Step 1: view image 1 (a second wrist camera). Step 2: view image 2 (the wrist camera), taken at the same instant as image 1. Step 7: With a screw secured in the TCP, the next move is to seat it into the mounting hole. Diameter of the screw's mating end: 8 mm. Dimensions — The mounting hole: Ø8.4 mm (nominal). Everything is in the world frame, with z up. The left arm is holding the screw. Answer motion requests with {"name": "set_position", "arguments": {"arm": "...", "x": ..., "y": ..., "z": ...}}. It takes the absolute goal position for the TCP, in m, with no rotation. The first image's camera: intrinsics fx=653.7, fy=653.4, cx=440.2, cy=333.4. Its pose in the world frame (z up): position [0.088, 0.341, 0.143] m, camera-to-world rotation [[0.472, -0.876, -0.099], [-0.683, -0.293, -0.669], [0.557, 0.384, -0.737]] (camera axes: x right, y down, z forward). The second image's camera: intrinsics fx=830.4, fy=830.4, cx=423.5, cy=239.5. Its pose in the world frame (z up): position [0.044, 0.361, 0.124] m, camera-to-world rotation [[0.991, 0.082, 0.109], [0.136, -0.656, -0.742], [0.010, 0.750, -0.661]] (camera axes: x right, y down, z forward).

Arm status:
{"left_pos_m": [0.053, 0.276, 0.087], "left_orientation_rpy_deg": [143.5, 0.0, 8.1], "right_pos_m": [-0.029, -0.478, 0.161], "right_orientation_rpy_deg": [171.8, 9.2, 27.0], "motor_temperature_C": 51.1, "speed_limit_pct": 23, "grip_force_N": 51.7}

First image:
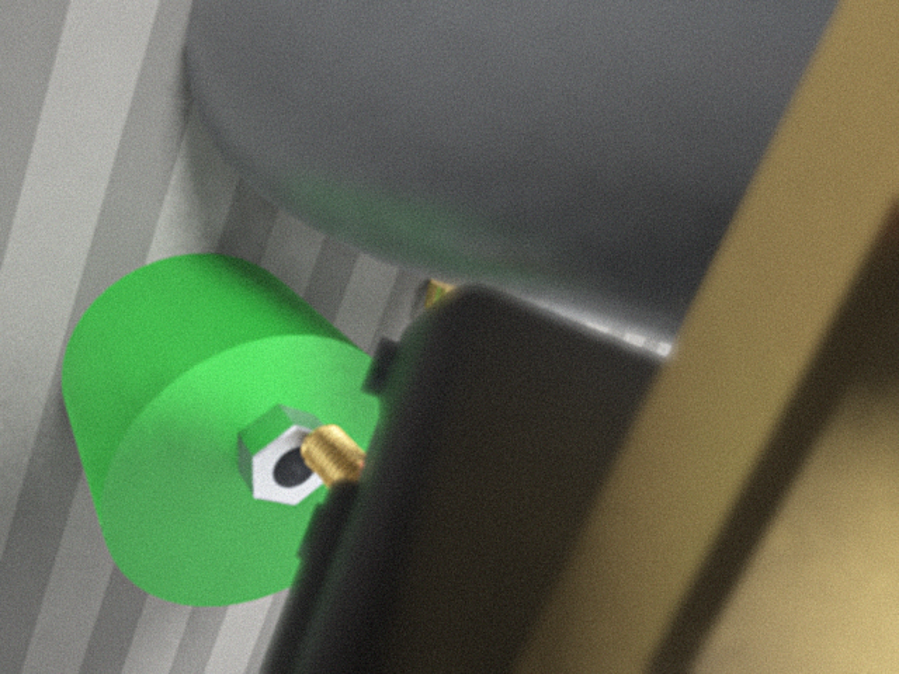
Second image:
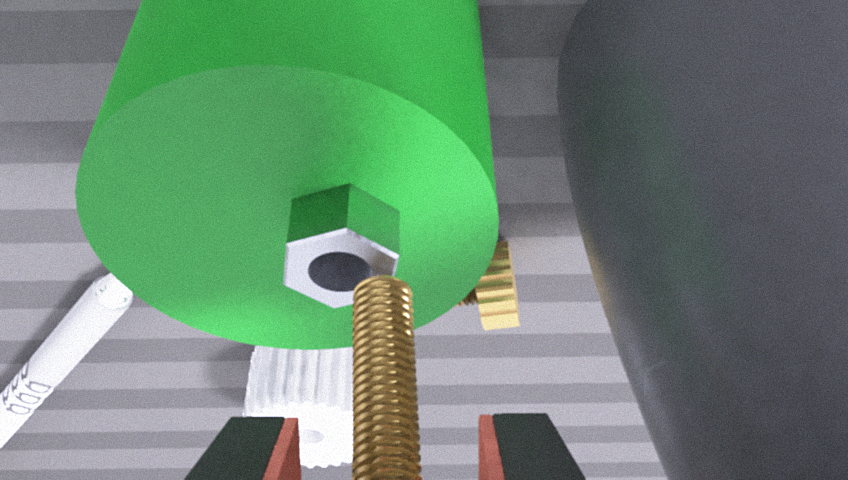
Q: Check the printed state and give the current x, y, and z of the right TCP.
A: [-0.029, -0.478, 0.161]
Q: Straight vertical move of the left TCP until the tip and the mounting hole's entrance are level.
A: {"name": "set_position", "arguments": {"arm": "left", "x": 0.053, "y": 0.276, "z": 0.086}}
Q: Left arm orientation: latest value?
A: [143.5, 0.0, 8.1]
